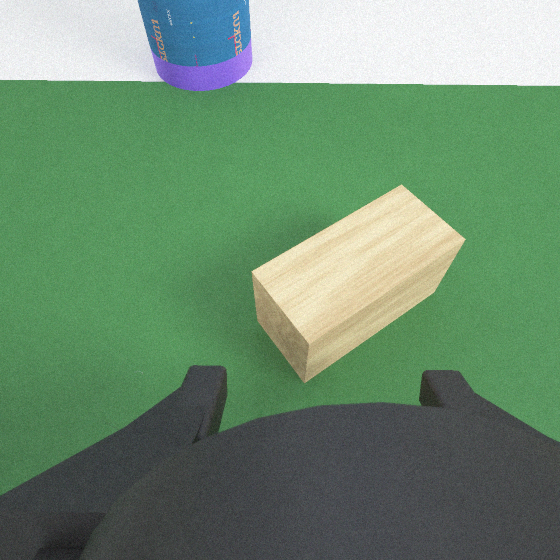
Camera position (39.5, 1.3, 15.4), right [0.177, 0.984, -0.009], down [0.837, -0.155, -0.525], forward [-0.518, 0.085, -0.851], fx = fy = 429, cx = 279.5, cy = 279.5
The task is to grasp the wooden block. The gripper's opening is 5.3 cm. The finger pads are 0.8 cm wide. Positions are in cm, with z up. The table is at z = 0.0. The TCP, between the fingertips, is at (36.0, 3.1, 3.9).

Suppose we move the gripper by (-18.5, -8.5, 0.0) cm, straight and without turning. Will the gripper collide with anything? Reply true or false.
true

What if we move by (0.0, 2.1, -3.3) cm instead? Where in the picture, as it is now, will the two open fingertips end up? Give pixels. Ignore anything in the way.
(298, 401) and (453, 405)
